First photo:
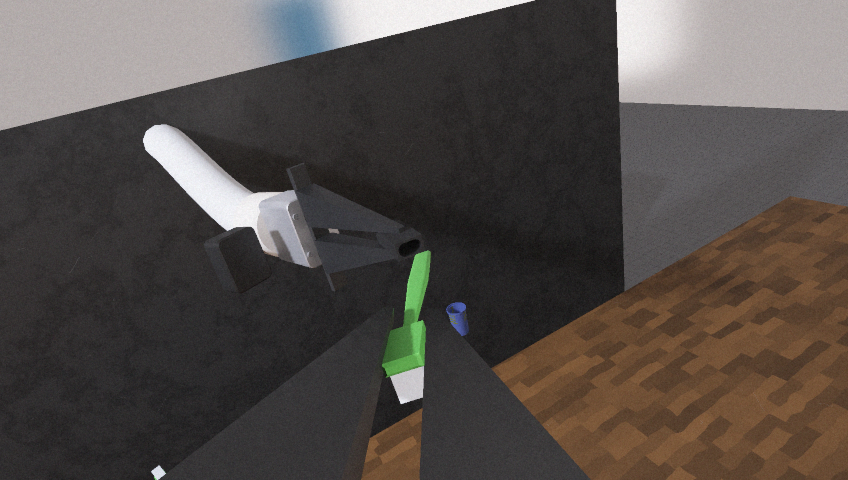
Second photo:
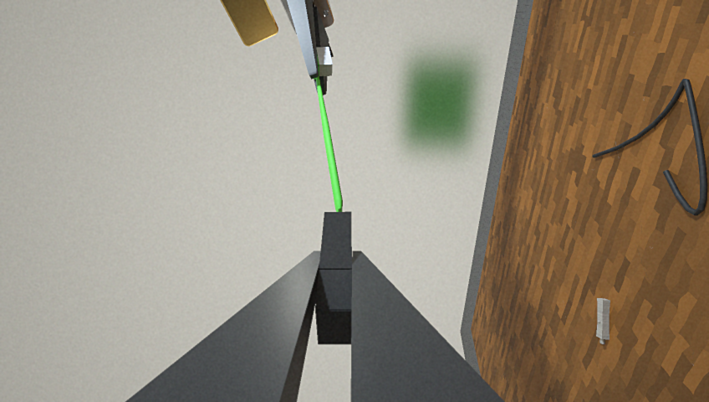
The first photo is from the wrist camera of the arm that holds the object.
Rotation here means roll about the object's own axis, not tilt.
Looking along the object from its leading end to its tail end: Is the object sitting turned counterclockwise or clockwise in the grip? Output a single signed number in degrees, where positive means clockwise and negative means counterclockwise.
21
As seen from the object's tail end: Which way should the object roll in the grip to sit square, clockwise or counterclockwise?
clockwise
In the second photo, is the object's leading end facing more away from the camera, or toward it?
toward
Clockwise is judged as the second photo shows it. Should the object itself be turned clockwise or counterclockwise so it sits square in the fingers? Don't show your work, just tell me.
counterclockwise
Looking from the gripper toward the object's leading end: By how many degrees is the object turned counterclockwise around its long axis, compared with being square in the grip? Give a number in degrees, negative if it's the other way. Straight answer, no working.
21
